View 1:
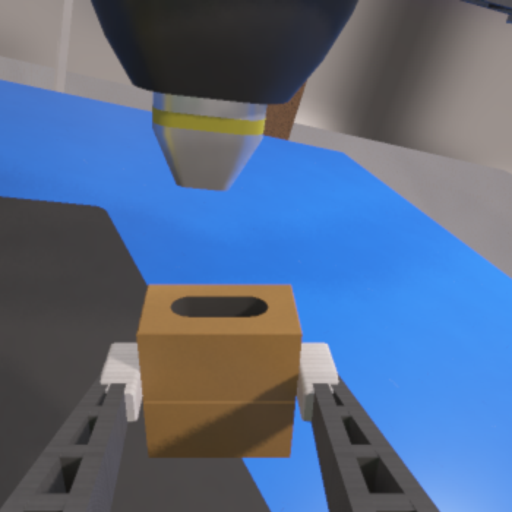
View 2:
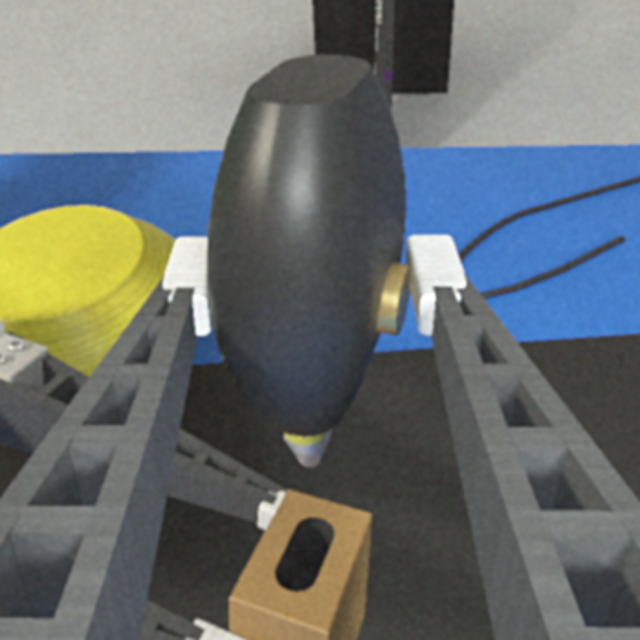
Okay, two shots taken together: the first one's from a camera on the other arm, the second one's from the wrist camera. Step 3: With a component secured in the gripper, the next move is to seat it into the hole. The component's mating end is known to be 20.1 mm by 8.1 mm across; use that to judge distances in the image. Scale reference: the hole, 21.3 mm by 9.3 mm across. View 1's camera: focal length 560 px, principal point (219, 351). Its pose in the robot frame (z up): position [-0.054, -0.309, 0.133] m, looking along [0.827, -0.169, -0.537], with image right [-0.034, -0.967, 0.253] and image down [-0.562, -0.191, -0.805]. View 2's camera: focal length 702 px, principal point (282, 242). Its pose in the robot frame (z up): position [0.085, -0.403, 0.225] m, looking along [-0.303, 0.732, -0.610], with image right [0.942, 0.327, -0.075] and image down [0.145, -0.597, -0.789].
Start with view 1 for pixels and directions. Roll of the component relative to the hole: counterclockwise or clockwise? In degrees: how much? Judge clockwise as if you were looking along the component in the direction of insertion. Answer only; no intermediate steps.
1° counterclockwise
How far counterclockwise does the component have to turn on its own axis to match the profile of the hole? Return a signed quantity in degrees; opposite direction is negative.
-1
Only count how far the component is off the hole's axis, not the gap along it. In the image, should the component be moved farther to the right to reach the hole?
Yes
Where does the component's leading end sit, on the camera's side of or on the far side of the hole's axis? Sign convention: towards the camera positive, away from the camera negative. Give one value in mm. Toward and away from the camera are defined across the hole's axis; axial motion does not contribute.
-0.2
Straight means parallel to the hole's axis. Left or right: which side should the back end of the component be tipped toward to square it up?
Left
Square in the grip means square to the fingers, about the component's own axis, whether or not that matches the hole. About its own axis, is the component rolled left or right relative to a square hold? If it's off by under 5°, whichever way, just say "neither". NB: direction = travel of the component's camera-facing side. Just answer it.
Left
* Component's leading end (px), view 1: (202, 185)
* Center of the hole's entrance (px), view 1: (219, 306)
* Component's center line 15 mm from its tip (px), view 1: (210, 102)
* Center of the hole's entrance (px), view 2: (305, 552)
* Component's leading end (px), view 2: (314, 448)
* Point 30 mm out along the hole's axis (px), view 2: (309, 444)
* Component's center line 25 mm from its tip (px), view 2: (313, 354)
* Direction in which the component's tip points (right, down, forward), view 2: [0.03, 0.87, 0.49]
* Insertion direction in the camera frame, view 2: [-0.01, 0.91, 0.40]
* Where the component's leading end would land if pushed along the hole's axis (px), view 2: (311, 541)
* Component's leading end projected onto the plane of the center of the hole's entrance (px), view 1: (204, 305)
